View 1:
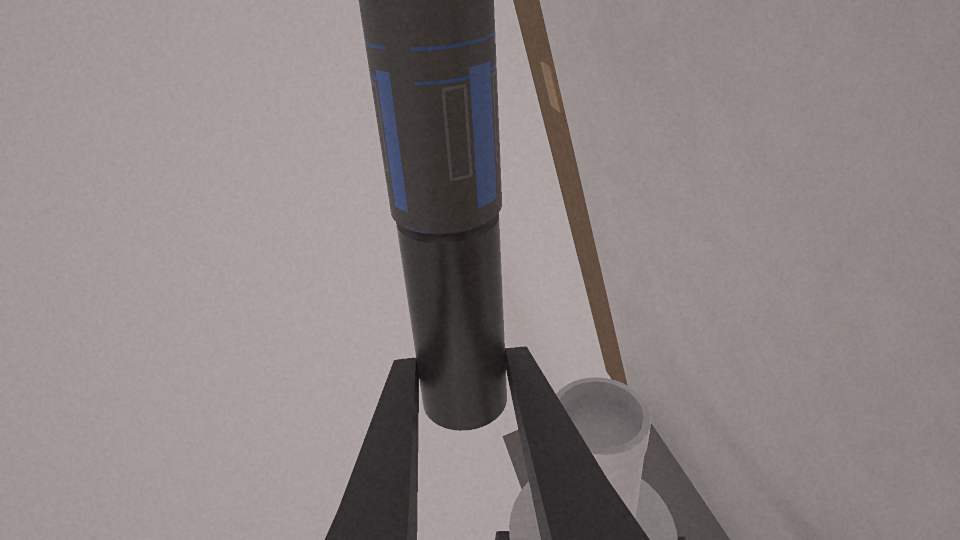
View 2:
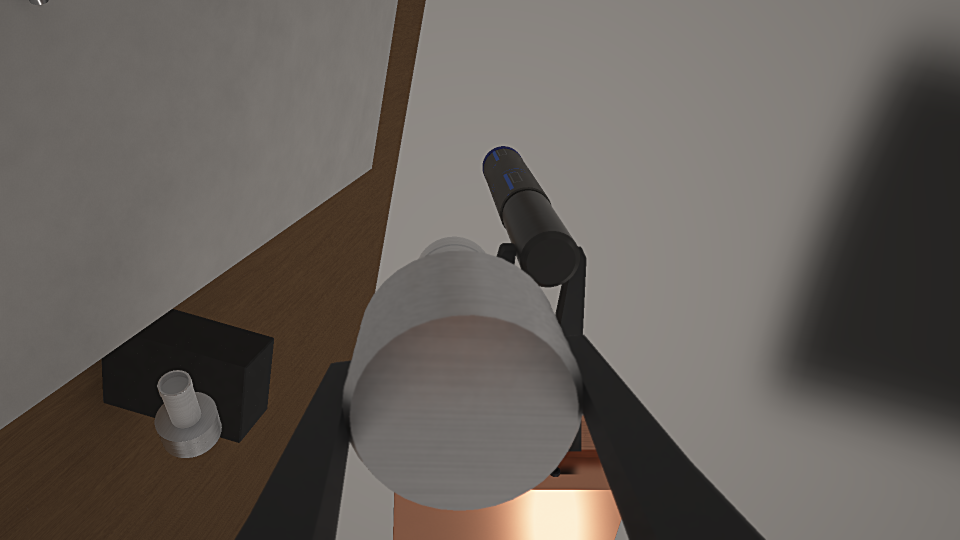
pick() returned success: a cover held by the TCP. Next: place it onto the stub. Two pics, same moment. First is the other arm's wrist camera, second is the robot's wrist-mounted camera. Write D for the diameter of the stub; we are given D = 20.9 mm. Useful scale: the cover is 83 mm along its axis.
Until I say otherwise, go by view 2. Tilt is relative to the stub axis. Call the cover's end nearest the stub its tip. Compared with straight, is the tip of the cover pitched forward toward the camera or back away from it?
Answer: The tip is pitched back away from the camera.
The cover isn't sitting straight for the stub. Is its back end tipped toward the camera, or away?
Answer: Toward
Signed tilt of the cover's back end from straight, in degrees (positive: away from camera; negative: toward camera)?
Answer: -3°
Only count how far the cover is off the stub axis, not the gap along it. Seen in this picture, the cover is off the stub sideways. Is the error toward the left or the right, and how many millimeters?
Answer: Toward the left, 32 mm
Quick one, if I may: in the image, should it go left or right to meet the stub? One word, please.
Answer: right
